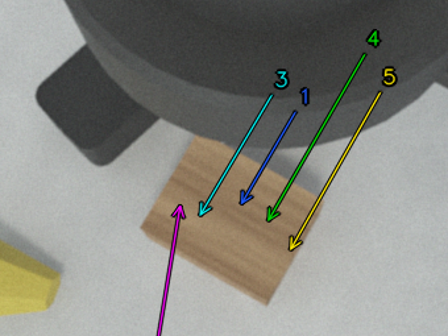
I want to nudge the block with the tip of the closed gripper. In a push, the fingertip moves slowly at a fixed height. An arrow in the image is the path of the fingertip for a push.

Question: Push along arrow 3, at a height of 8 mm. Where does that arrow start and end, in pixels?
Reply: From (271, 95) to (200, 214)

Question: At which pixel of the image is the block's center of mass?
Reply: (233, 220)

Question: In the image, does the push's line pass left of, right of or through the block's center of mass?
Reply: Left of it

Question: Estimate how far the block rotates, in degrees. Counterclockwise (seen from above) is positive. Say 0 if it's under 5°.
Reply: 48
